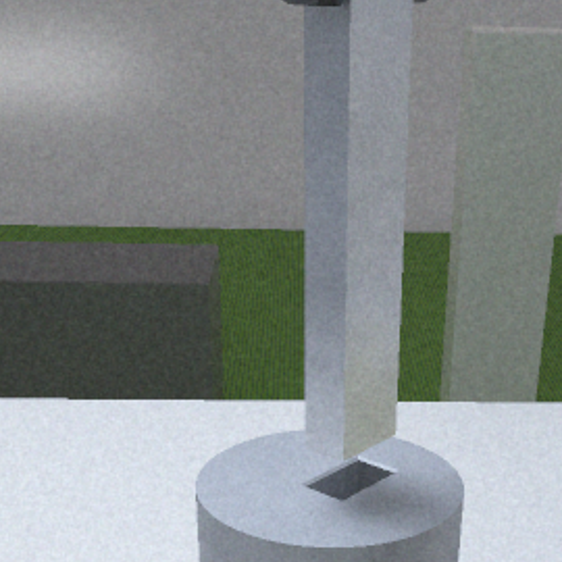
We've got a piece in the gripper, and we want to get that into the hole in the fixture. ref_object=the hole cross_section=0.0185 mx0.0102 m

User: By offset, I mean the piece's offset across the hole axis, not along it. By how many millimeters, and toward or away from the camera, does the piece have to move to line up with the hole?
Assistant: 7.1 mm away from the camera.
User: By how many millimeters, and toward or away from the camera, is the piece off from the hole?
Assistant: 7.1 mm toward the camera.
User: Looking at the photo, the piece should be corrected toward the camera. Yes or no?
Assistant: No
